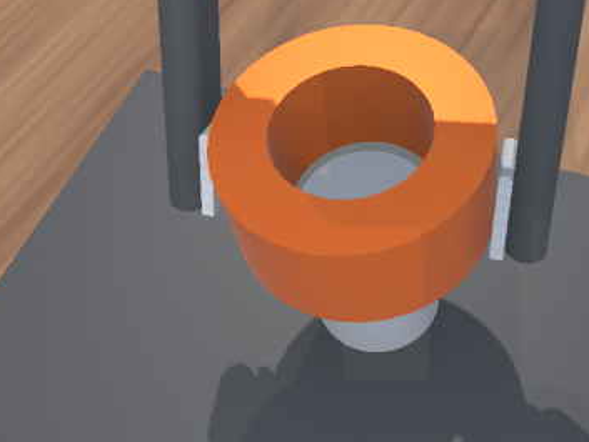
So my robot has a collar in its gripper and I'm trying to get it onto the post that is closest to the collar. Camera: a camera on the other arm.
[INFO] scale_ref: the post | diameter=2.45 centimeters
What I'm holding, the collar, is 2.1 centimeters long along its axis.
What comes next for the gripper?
It's lined up and straight, so guide it straight on.
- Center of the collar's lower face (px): [365, 202]
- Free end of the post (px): [365, 206]
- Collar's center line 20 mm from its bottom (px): [351, 131]
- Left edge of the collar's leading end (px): [236, 223]
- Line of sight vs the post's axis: 34°
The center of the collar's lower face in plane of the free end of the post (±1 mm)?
Yes
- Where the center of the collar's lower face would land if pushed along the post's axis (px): [365, 205]
